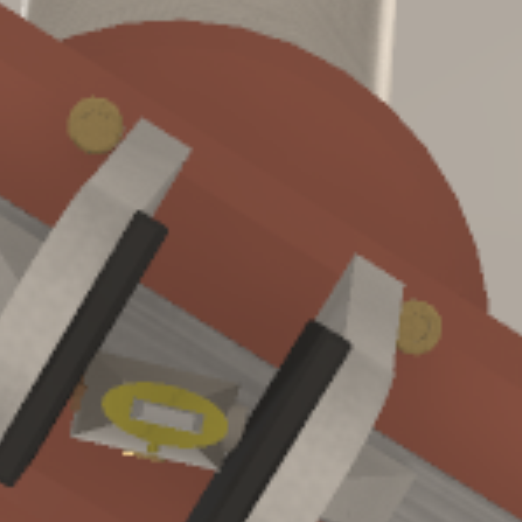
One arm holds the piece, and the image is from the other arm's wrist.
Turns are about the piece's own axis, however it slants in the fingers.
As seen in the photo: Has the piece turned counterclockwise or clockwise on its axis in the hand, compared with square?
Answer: counterclockwise
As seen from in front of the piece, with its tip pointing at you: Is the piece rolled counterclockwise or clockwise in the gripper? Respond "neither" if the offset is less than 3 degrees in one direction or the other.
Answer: counterclockwise
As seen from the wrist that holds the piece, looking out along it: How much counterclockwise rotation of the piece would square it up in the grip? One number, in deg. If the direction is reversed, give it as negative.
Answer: 18
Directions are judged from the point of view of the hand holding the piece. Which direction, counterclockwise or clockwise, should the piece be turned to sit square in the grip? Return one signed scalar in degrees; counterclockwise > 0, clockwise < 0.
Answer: 18
